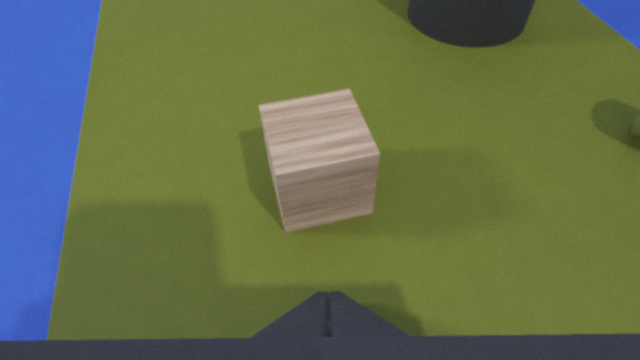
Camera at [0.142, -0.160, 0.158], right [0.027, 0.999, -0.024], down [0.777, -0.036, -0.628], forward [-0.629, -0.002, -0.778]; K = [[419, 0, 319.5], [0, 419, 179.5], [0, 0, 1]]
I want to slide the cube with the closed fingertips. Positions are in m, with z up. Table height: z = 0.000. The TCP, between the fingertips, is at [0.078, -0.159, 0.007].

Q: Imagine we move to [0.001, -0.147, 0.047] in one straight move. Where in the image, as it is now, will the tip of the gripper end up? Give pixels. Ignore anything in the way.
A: [350, 83]

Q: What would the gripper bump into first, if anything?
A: The cube
